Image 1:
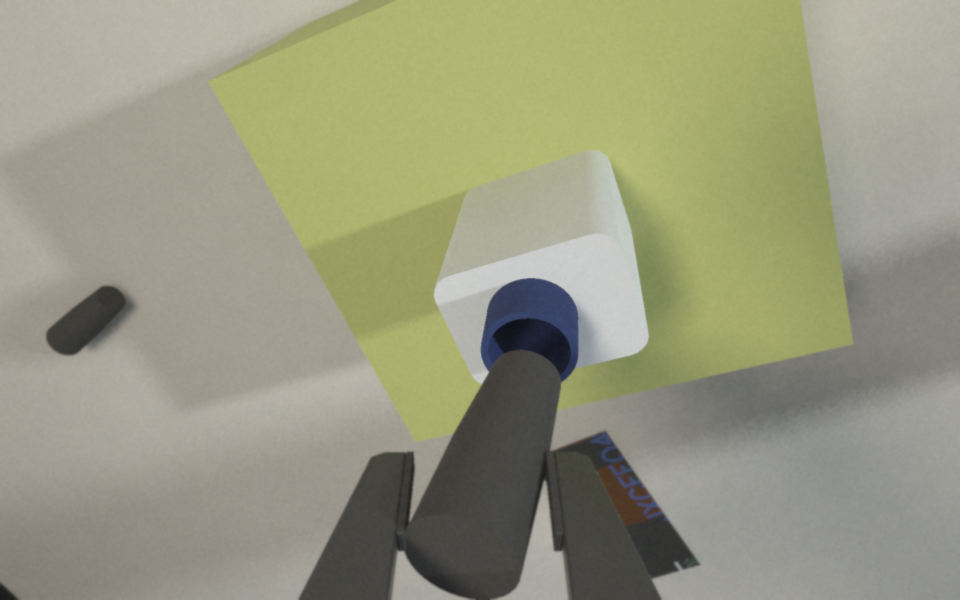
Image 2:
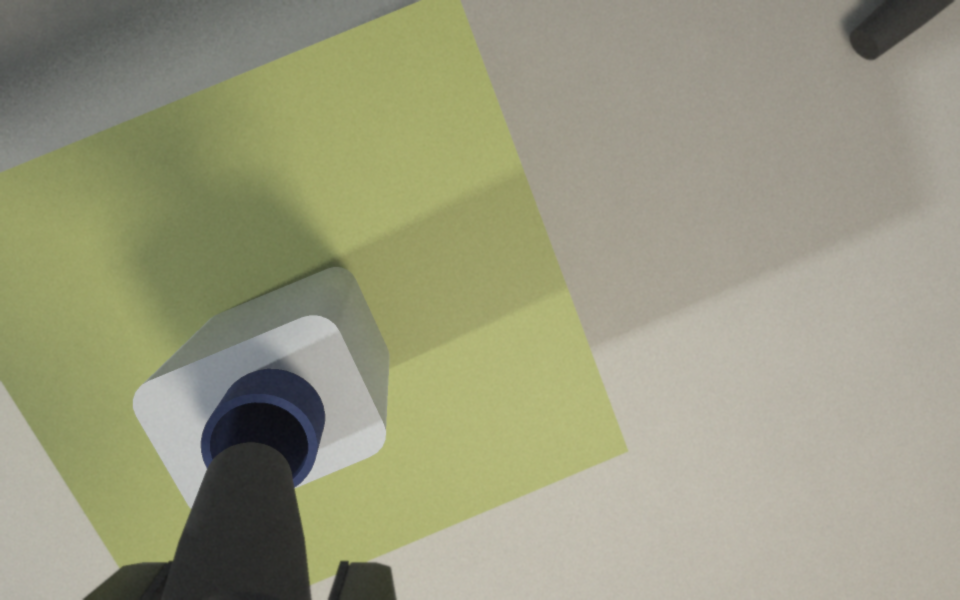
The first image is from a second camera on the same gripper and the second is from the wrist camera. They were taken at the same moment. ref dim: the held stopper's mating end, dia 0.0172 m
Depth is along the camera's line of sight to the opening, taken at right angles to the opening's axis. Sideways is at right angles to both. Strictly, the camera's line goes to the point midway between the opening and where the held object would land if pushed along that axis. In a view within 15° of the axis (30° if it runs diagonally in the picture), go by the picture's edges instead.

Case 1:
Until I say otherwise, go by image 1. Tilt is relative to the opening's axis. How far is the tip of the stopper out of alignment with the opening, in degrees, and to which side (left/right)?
9.5 degrees, right

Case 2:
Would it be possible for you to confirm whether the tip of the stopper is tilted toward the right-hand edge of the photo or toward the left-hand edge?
It is tilted toward the right-hand edge.

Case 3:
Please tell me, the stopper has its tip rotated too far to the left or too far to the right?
Too far to the right.

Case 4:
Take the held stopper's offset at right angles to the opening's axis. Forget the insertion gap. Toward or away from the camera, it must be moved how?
Away from the camera

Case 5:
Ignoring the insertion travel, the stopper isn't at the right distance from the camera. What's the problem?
It's too close to the camera.
